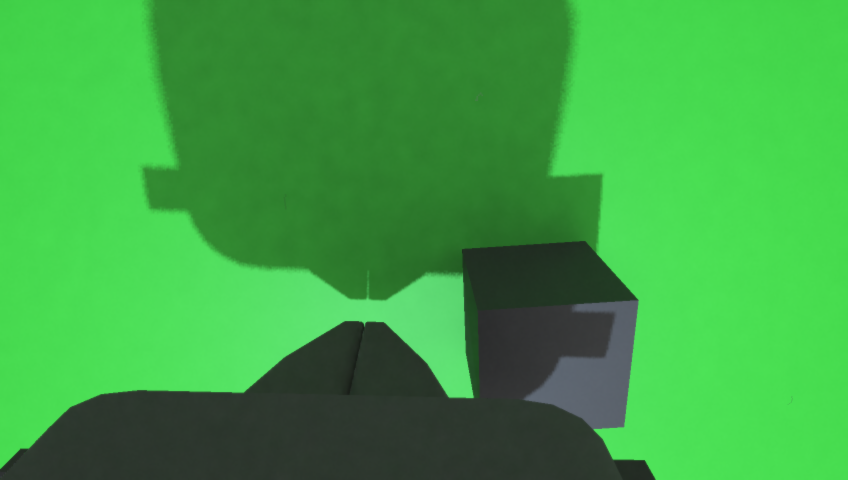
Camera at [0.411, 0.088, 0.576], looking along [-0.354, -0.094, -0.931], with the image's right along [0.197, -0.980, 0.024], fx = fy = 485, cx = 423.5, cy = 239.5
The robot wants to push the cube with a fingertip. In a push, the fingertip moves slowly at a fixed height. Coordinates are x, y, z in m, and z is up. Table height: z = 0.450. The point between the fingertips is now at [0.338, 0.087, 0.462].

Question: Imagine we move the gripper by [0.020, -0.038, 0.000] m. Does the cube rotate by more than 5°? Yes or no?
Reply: Yes

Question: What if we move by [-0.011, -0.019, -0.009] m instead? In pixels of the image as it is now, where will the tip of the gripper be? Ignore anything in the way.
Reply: [425, 358]
